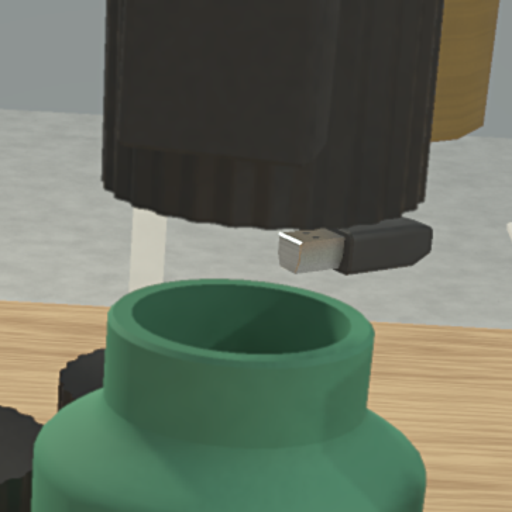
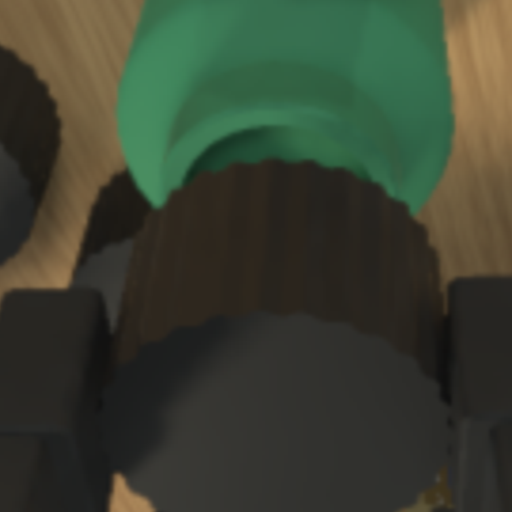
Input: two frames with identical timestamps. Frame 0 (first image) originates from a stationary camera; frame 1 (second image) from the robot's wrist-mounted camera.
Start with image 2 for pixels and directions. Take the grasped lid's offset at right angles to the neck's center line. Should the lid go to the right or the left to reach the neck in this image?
The left

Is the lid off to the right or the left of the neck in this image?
The right

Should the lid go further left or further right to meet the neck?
left

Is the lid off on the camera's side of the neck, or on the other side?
the camera's side
